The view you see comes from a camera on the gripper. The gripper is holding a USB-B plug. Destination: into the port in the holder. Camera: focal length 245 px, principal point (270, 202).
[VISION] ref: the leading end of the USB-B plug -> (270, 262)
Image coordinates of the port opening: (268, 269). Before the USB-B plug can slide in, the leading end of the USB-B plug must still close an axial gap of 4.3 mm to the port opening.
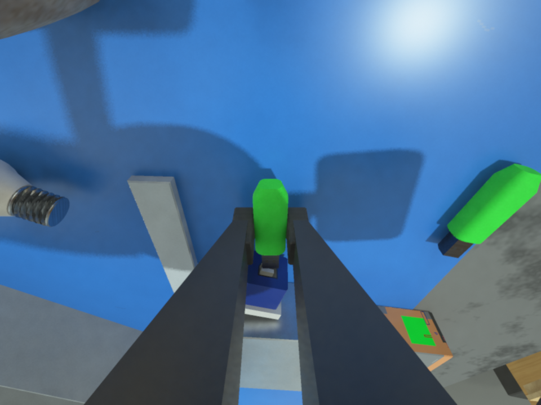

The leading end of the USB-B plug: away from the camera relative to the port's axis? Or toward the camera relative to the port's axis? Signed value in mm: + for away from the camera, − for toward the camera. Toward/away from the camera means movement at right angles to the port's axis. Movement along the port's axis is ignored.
+0.8
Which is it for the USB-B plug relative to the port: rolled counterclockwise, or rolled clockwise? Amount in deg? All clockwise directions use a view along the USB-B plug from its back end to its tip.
counterclockwise, 2.4°
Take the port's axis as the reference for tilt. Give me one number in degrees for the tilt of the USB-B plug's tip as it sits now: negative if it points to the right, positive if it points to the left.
-14.6°
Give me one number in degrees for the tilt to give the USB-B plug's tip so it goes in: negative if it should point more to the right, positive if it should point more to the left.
+14.6°
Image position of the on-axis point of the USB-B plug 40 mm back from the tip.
(270, 198)
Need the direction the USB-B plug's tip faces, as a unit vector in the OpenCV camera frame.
[0.00, 0.79, 0.62]
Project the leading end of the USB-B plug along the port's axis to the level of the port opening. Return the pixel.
(268, 268)
